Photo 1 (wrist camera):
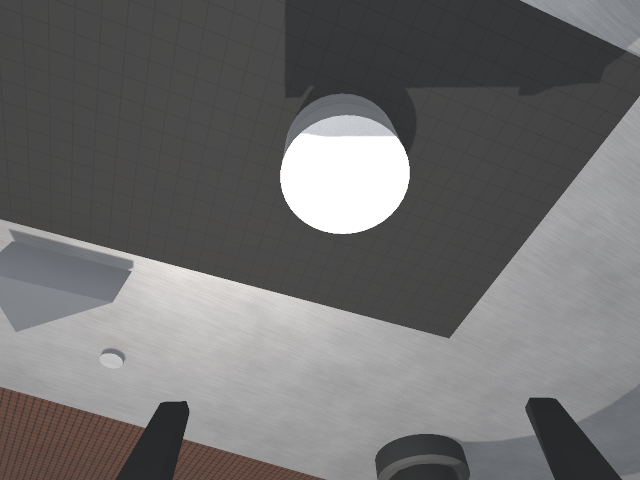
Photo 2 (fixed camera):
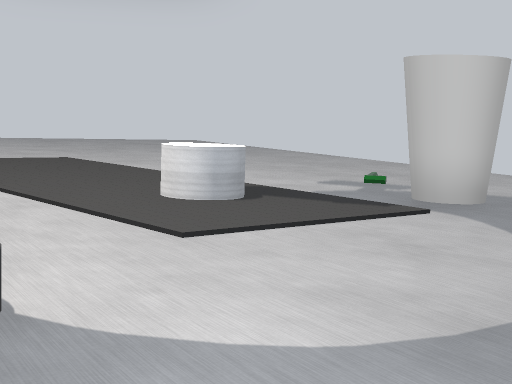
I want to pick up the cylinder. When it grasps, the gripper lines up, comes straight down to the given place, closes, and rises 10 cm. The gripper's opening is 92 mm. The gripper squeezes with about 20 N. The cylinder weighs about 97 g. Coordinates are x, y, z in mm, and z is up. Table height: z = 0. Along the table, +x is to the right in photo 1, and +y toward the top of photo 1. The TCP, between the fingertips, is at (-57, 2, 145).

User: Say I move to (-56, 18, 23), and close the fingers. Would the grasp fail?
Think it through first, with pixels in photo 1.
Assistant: Open fingertips: (249, 168) and (432, 166)
Their height above the table: 23 mm
Way in: clear.
The fingers overlap it by 14 mm from their tips.
Width at the pads: 60 mm
Once gripped, the pads press on it head-on.
Weight: about 97 g
Center of mass: (342, 164), 1 mm horizontally from the middle of where it's gripped
The pads can hold that.
Answer: No.
